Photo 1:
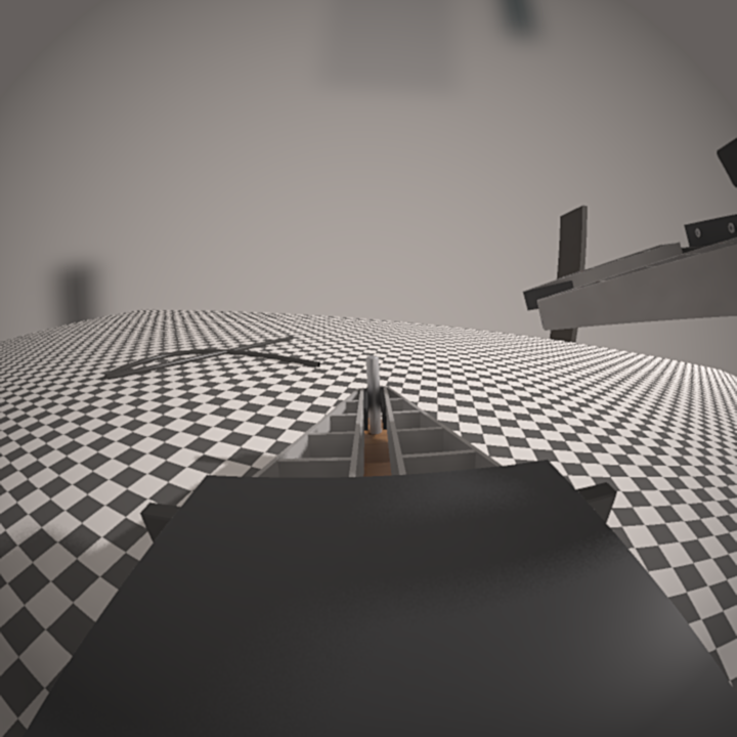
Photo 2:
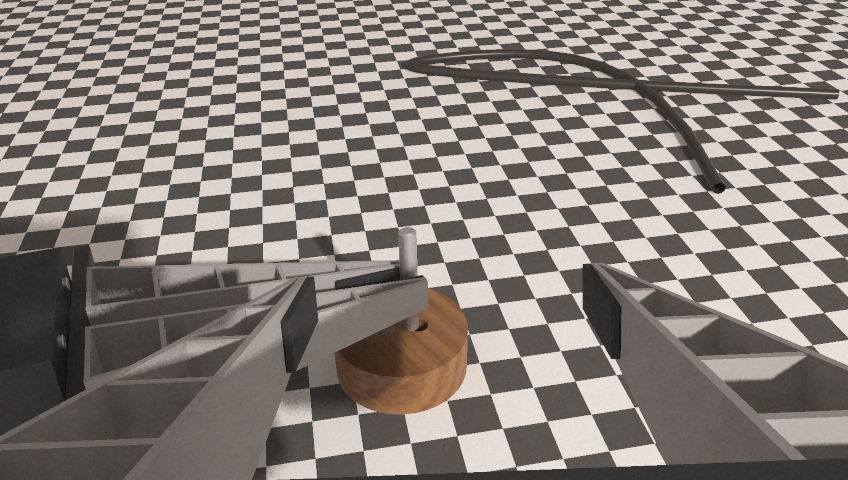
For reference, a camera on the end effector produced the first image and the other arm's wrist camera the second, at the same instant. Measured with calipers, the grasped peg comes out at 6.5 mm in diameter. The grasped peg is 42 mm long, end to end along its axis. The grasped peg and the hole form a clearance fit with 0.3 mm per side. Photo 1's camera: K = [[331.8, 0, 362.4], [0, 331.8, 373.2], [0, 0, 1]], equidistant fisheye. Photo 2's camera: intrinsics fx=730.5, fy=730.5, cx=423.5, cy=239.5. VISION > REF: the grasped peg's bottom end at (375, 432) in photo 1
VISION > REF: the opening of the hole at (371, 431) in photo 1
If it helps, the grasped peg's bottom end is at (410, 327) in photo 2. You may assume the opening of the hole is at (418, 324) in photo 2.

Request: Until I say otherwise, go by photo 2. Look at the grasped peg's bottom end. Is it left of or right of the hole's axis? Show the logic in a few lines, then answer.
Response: Tip at (410, 327), hole at (418, 324)
Gap along the axis ≈ 1.5 mm
Pushed straight in, it lands at (410, 330)
Its miss has a component of 7.8 px left
Scale that way ≈ 2.61 px/mm
Offset = 7.8 / 2.61 = 3.0 mm
Answer: left

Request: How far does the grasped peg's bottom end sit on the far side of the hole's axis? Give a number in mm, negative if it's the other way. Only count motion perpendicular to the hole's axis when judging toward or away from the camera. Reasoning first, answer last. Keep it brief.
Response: Photo 2: tip at (410, 327), hole at (418, 324)
Photo 1: tip at (375, 432), hole at (371, 431)
Let g be the gap along the axis, d the offset away from photo 2's camera, and s the offset to the right in photo 2
s ≈ -3.0 mm
In photo 2 it looks -1.1 mm out along the axis: 0.74 g + 0.67 d = -1.1
In photo 1 it looks 2.3 mm across the axis (right is positive): -0.95 d + 0.3 s = 2.3
Solving: g = 1.6 mm, d = -3.4 mm
Answer: -3.4

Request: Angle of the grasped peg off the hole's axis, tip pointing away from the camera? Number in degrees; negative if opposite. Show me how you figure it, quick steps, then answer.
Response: If it were straight, the grasped peg would be seen about 48° from end-on
It's seen about 54° from end-on
Its tail end leans 54 - 48 = 6° away from the camera, so its tip points toward the camera
Answer: -6

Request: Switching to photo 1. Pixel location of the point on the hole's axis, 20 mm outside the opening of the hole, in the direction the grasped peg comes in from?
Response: (373, 398)

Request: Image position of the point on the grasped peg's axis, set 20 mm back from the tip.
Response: (374, 398)

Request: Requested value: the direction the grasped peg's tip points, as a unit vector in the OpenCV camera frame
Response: [0.05, 0.97, 0.25]

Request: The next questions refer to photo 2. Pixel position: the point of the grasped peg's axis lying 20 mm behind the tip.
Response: (409, 283)

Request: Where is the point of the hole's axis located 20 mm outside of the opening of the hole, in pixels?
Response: (417, 284)

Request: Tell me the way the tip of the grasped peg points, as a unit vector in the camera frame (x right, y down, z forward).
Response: [0.02, 0.88, 0.48]

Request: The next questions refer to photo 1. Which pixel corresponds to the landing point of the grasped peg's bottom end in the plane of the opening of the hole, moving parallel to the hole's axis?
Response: (375, 435)
